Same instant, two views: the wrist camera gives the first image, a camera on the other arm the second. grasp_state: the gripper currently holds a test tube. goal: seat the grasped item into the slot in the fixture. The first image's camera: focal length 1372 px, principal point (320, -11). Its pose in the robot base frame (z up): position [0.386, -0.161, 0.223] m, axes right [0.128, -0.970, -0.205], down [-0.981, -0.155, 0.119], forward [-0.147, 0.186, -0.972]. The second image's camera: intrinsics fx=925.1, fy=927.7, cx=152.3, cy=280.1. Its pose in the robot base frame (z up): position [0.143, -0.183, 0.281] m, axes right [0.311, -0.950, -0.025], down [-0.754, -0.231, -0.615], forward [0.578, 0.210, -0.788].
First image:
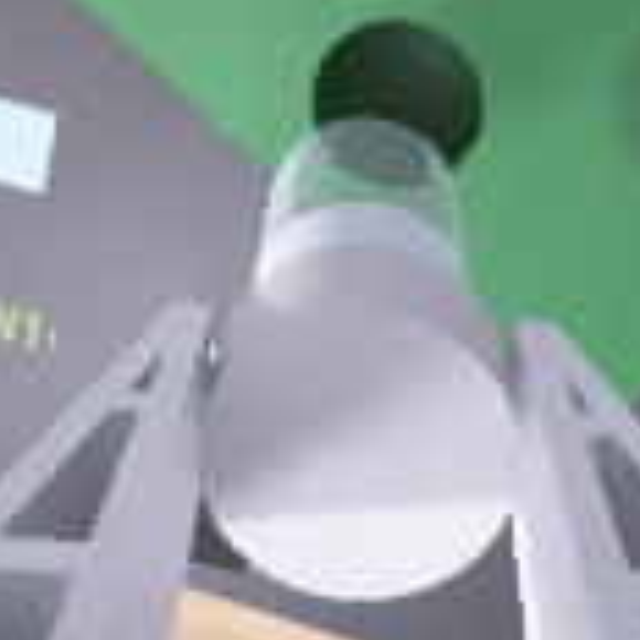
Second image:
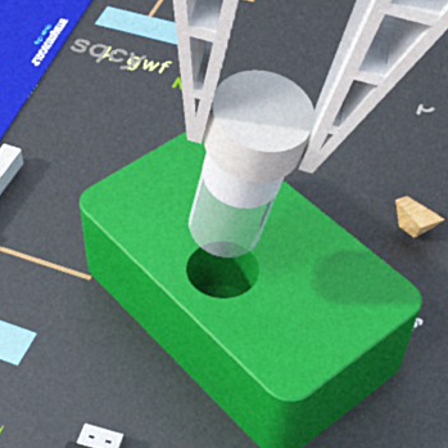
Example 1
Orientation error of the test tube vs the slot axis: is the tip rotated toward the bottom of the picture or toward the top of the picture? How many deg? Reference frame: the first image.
Up, 6°

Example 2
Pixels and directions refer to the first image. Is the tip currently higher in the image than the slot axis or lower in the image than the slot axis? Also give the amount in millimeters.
Lower, 7 mm

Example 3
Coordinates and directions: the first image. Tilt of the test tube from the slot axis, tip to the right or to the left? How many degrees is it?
Left, 9°
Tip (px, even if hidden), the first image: (364, 201)
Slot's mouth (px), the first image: (396, 105)
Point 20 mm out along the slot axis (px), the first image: (373, 135)
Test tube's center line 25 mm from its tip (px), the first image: (361, 289)
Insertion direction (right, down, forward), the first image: [0.21, -0.12, 0.97]
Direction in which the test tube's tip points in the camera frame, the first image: [0.04, -0.23, 0.97]
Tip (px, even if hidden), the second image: (224, 227)
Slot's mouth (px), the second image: (222, 269)
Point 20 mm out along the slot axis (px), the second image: (224, 231)
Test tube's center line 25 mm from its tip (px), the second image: (239, 182)
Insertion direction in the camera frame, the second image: [0.03, 0.61, 0.79]
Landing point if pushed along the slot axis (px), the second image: (221, 283)
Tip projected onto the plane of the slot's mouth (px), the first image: (398, 148)
